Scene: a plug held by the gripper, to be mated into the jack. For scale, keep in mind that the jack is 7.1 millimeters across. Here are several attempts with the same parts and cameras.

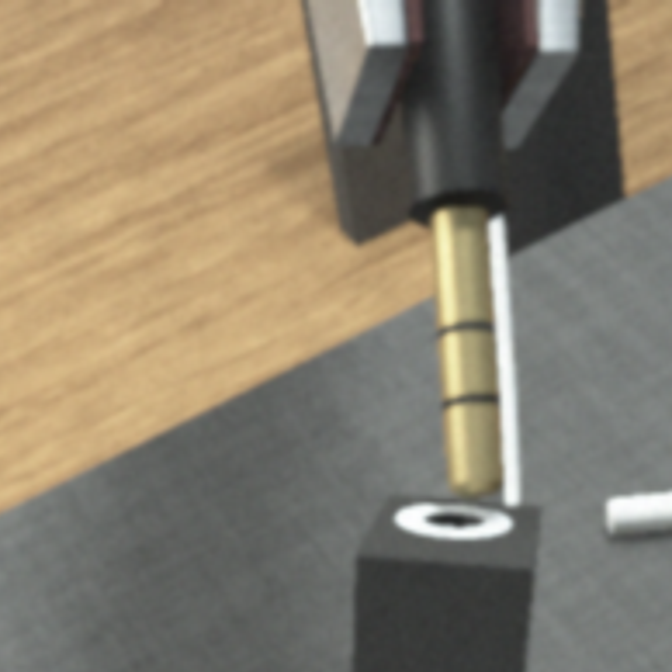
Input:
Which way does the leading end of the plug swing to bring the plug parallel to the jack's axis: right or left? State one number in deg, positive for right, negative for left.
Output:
-8
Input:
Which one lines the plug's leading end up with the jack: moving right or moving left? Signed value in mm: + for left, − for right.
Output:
2.4
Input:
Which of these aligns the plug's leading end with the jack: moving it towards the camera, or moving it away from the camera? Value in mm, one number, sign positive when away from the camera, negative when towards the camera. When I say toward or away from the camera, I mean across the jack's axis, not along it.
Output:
-0.7
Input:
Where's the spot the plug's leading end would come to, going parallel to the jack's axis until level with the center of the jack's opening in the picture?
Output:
(475, 520)

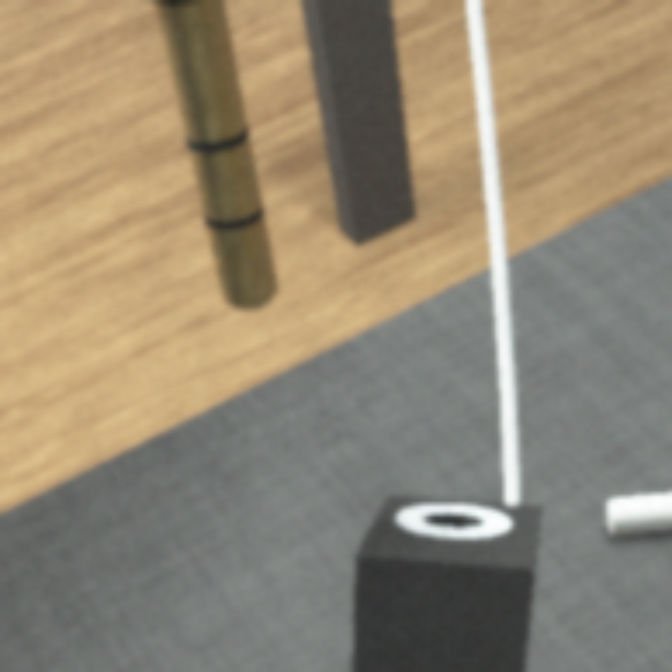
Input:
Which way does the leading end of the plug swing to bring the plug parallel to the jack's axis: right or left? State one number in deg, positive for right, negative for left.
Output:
-9
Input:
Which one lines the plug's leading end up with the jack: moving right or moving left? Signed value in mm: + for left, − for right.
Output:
-22.6
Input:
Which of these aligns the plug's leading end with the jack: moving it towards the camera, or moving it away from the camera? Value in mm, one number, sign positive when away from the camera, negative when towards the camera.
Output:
-11.2
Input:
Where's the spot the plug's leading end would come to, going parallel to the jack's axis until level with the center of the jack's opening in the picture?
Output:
(255, 488)
